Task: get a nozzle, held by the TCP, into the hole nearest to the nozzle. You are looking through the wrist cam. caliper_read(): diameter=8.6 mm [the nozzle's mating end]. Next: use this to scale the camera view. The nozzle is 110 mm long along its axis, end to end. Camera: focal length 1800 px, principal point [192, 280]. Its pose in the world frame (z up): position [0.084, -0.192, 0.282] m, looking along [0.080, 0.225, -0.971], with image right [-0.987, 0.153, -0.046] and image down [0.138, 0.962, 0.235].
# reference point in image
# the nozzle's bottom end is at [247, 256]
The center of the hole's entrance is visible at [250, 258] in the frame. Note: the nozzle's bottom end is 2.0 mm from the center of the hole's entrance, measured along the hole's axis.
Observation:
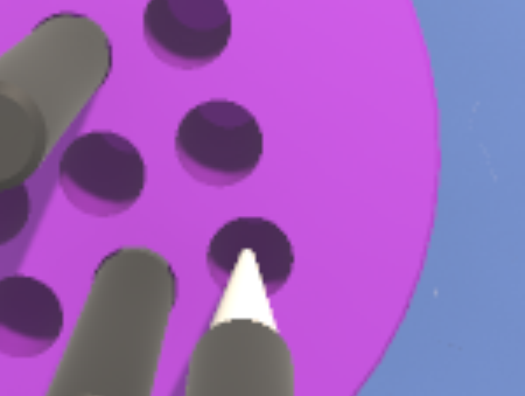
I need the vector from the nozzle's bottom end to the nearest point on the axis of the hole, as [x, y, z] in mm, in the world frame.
[-0.2, 0.8, 0.0]
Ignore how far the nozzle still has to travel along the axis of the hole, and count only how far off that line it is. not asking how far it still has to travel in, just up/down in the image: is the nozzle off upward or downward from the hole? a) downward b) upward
b
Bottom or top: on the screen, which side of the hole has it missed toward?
top
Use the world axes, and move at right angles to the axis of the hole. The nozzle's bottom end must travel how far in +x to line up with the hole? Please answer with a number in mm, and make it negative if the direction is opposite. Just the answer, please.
0
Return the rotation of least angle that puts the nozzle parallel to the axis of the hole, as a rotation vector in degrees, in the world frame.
[0, 0, 0]
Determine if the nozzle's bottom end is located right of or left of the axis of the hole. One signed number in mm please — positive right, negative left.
0
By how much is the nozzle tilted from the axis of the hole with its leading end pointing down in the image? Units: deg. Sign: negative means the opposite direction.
0
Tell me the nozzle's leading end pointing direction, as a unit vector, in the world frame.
[0.01, 0.00, -1.00]
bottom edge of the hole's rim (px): [249, 300]
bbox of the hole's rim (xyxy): [207, 216, 293, 300]
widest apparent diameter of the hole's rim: 86 px
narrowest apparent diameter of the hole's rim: 84 px
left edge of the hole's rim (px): [206, 258]
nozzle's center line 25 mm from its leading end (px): [244, 307]
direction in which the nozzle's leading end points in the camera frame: [0.04, -0.23, 0.97]
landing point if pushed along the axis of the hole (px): [247, 252]
